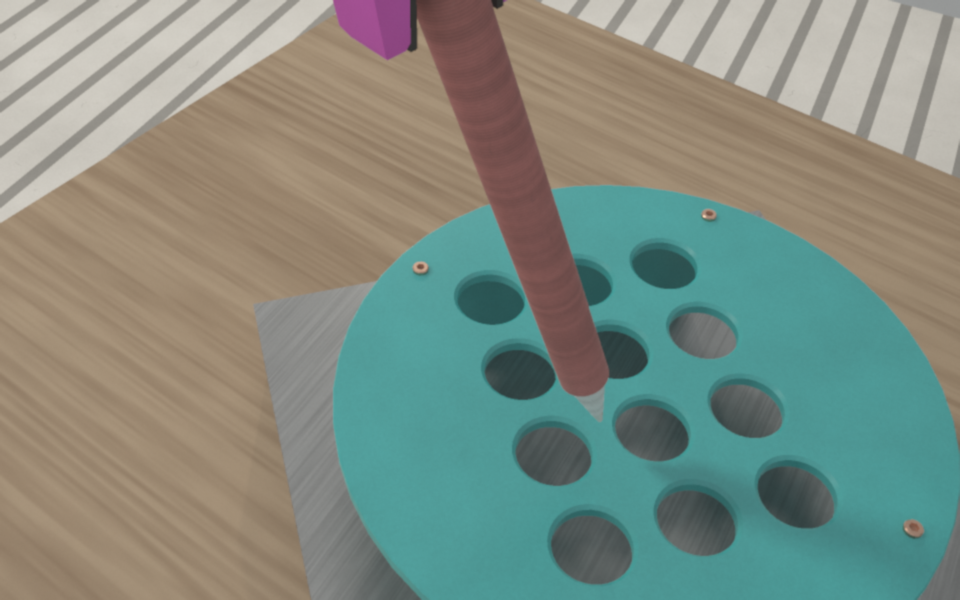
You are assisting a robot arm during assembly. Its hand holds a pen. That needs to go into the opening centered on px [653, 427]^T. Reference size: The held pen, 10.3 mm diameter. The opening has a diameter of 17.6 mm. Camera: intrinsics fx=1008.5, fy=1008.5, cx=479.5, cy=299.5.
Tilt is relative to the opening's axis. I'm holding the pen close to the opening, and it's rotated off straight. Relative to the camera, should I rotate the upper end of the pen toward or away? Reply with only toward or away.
away

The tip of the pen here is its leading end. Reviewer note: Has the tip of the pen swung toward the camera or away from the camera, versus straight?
The tip has swung 9° away from the camera.

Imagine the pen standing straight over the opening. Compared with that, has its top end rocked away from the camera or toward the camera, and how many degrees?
Toward the camera, 9 degrees.

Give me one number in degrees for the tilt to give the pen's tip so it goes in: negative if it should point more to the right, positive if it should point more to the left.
+16°

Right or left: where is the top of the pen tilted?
left

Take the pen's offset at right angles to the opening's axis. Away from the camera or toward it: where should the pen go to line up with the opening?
Away from it

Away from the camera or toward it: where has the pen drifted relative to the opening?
Toward it

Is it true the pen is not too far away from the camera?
Yes

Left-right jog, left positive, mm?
-11.9 mm
